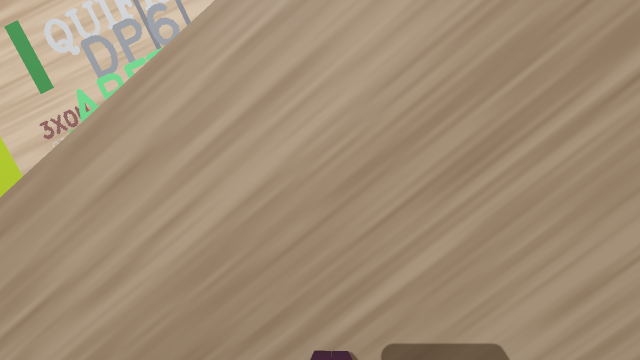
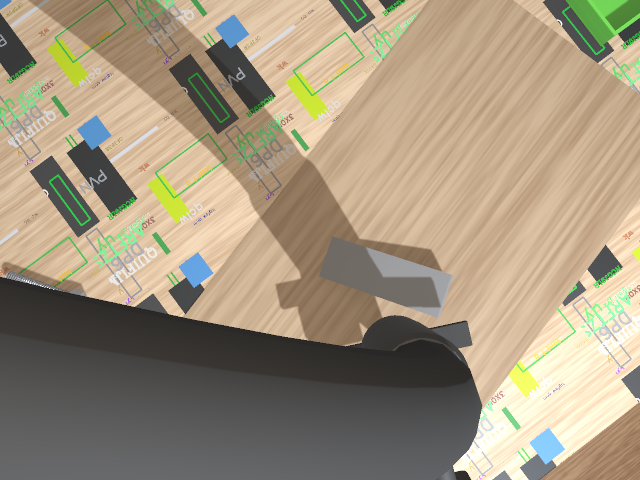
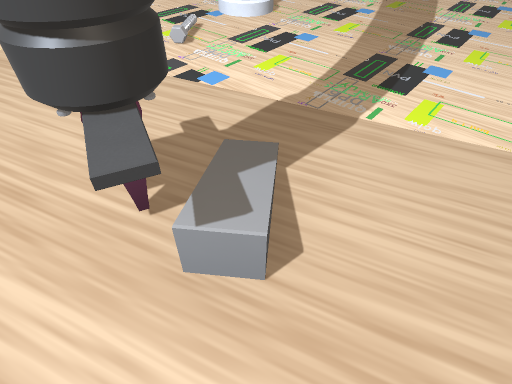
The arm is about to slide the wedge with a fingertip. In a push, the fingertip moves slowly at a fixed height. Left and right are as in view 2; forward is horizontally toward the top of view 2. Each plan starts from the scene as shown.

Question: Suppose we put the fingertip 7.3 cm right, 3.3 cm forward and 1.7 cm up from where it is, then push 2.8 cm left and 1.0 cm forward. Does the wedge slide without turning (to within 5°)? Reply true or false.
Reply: true

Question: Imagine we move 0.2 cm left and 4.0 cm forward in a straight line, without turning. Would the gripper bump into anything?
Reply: Yes

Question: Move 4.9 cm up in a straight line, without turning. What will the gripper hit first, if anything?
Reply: Nothing

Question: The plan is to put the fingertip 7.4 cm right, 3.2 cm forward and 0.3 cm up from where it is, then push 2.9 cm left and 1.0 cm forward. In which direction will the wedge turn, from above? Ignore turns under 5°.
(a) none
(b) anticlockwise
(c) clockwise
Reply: a

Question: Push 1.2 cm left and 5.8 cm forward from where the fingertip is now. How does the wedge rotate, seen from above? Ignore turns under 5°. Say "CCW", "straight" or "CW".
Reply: CW

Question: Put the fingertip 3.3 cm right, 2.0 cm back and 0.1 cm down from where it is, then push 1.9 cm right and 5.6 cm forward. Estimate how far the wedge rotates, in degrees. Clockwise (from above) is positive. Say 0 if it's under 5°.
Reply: -18

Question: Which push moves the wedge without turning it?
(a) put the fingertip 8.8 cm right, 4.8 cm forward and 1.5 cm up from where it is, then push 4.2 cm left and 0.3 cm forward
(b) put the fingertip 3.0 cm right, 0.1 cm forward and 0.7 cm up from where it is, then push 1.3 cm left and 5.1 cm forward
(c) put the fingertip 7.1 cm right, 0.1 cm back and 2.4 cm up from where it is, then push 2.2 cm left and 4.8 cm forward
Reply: (a)

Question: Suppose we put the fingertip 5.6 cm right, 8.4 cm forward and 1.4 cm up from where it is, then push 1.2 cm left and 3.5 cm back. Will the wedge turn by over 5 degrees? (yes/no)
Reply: yes

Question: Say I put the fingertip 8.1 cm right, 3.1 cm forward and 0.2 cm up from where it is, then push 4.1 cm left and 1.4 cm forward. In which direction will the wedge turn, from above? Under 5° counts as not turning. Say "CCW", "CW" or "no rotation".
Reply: no rotation

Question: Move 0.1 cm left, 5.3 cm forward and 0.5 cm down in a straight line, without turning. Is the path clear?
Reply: No

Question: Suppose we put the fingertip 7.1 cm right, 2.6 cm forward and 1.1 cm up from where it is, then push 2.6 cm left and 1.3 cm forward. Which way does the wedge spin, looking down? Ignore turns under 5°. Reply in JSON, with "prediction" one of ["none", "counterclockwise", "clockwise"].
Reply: {"prediction": "none"}

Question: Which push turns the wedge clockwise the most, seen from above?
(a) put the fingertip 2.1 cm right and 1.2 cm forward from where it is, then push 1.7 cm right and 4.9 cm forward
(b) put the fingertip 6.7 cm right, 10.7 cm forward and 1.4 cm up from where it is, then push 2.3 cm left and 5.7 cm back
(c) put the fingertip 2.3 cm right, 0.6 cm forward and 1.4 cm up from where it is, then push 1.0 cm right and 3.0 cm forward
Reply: (b)

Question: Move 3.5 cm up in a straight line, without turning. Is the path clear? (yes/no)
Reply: yes

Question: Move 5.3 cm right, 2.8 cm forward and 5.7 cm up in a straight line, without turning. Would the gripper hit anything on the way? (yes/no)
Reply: no
